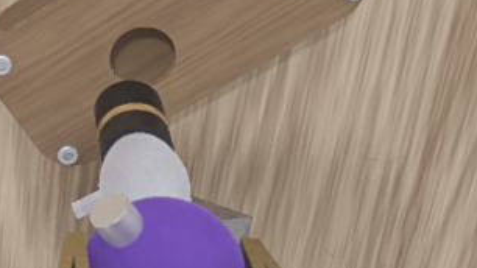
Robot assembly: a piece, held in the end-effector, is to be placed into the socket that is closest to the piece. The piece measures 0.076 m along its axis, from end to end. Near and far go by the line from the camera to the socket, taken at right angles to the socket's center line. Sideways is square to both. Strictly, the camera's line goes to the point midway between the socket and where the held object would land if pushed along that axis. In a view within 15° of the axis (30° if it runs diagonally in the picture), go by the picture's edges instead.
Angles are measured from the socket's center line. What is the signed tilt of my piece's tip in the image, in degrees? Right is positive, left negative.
3°
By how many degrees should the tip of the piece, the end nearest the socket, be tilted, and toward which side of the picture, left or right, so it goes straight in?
3° to the left
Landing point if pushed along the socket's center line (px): [120, 84]
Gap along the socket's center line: 1.16 cm
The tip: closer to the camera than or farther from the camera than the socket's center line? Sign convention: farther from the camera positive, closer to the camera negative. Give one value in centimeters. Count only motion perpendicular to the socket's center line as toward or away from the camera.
0.49
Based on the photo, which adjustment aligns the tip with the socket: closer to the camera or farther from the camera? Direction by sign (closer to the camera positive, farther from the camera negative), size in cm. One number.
0.49
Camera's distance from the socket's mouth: 21.2 cm
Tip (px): [127, 106]
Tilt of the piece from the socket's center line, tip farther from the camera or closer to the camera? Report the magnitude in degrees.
7° closer
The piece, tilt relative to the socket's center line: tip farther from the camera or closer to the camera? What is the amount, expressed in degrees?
7° closer
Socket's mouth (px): [142, 57]
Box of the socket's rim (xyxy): [109, 26, 176, 87]
